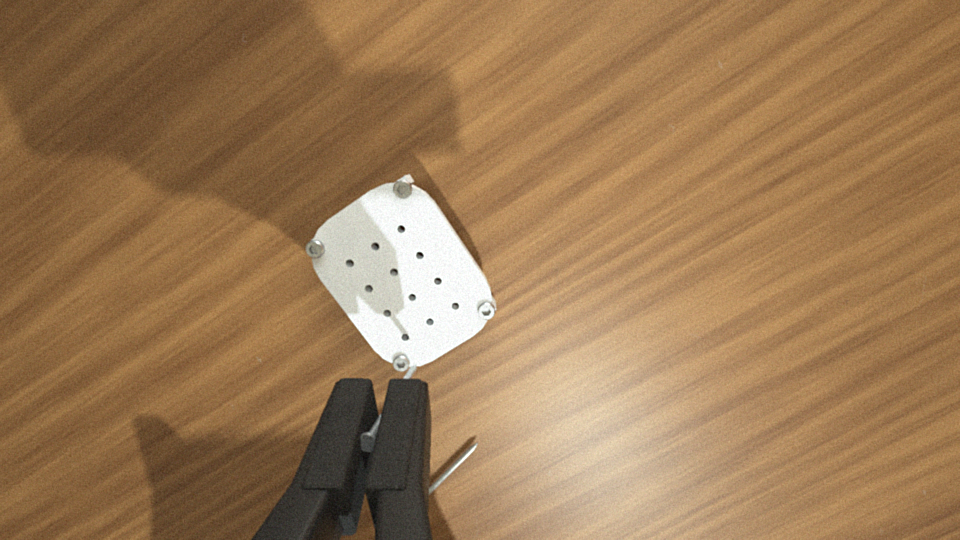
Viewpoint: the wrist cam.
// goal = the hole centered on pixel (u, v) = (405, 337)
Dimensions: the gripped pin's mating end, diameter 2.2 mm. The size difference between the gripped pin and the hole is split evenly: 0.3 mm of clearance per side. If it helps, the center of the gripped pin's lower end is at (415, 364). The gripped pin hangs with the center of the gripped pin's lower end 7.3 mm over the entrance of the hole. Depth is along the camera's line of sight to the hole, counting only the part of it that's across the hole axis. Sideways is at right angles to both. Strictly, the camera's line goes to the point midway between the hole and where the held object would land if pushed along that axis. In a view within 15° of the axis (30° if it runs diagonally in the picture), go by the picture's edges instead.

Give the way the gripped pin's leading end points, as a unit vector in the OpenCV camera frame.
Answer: [0.14, -0.24, 0.96]

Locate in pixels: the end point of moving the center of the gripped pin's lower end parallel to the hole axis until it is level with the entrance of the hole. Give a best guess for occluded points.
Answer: (418, 355)

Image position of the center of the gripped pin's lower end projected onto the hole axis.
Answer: (401, 346)

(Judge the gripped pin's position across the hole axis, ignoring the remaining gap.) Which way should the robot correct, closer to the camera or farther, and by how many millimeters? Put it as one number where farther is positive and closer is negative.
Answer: -4.6 mm

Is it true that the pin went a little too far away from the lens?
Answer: Yes

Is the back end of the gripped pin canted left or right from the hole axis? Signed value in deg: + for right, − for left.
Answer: -7

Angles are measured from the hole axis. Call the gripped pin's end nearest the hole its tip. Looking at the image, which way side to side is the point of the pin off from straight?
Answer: Right
